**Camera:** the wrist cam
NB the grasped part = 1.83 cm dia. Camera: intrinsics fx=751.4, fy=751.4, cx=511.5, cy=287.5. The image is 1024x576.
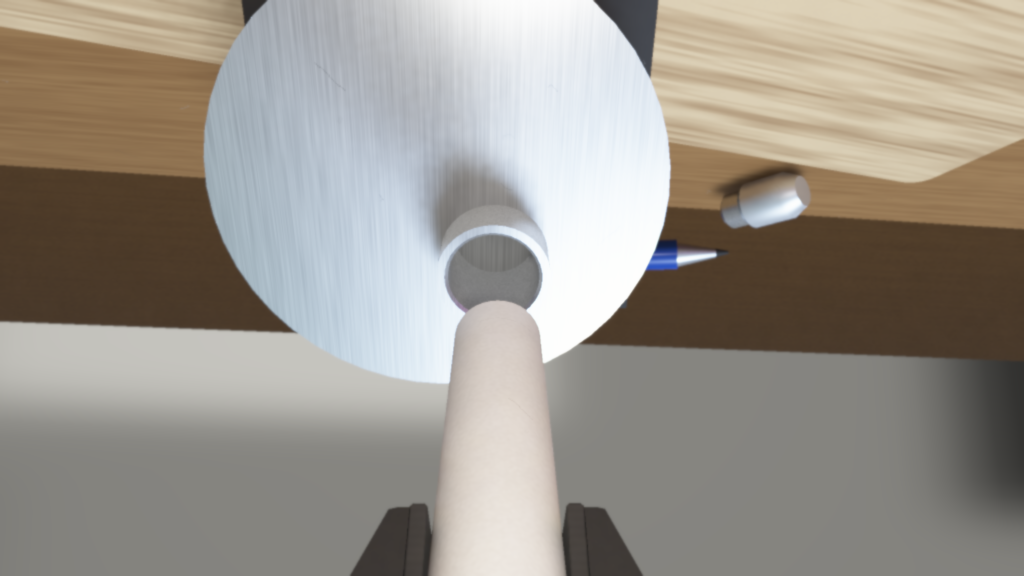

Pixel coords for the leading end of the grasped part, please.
[497, 339]

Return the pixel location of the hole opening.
[493, 278]

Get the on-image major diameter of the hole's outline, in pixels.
92 px

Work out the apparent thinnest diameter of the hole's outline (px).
82 px

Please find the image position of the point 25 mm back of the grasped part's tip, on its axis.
[497, 405]

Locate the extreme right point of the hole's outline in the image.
[539, 280]

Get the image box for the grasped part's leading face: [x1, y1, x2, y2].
[454, 301, 540, 376]

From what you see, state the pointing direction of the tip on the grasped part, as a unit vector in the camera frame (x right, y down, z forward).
[-0.02, -0.42, 0.91]

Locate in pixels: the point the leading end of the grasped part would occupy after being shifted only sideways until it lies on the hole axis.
[491, 329]

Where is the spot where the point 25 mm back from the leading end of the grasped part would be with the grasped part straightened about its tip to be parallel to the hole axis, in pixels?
[496, 411]

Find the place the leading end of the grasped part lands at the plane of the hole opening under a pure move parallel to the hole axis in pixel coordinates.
[498, 287]

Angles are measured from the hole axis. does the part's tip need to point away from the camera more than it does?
no

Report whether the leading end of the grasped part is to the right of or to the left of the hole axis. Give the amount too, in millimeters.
Right, 1.3 mm

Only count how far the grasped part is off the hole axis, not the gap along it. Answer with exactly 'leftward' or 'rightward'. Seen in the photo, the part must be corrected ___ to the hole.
leftward

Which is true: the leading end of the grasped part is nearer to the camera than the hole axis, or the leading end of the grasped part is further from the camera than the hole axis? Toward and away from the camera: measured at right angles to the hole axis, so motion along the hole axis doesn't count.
Further
